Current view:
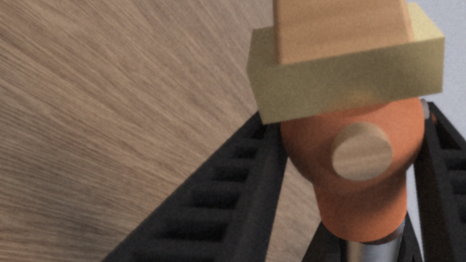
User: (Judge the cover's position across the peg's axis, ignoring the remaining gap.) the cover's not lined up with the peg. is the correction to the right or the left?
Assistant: to the right
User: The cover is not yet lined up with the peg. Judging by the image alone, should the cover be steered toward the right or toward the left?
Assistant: Toward the right
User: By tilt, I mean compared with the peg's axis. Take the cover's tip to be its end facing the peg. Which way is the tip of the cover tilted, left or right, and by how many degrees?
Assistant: Right, 8 degrees
